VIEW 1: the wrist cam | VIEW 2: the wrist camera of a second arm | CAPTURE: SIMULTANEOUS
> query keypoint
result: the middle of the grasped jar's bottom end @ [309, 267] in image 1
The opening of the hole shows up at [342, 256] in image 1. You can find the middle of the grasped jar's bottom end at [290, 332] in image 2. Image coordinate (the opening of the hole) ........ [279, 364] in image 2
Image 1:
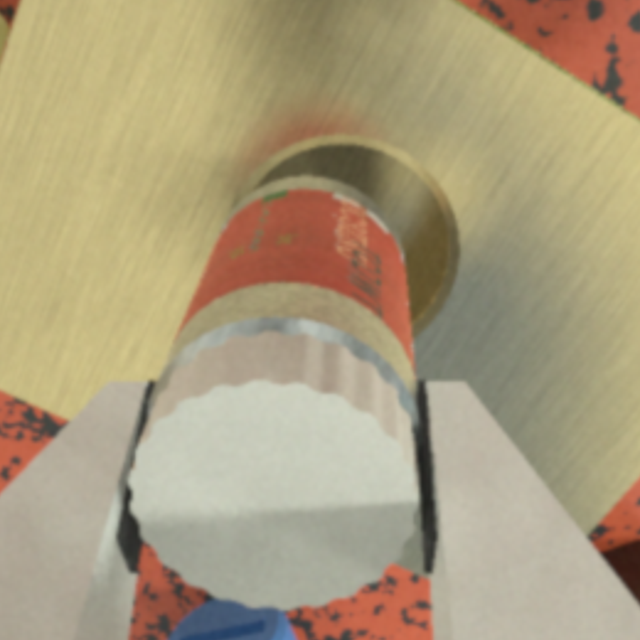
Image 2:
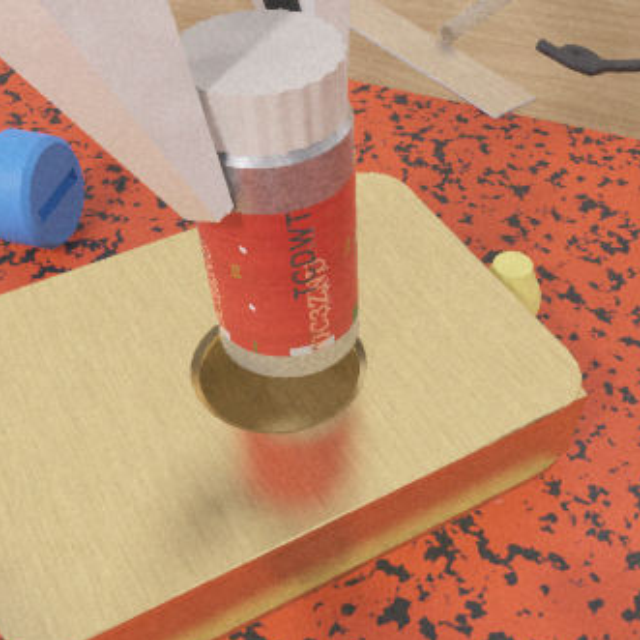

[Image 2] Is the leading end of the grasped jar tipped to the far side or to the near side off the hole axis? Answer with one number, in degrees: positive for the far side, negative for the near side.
-2.1
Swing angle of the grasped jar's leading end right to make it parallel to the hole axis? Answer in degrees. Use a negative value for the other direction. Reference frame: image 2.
-1.0
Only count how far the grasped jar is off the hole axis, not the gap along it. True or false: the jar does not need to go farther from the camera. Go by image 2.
True
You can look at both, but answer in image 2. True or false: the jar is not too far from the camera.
False
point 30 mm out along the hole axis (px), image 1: [340, 315]
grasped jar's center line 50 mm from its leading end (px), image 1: [289, 399]
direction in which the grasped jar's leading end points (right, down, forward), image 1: [0.02, -0.54, 0.84]
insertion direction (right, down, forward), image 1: [0.00, -0.51, 0.86]
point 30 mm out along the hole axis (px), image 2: [269, 279]
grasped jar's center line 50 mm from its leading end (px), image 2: [270, 164]
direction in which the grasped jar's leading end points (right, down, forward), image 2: [0.01, 0.61, 0.80]
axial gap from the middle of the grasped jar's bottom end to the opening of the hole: 0.0067 m
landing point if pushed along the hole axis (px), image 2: [292, 349]
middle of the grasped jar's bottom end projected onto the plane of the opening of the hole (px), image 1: [311, 255]
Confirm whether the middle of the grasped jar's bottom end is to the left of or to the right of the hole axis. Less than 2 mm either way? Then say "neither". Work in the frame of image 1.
left
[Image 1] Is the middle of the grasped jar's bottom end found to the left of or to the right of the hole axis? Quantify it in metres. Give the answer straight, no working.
left, 0.0062 m
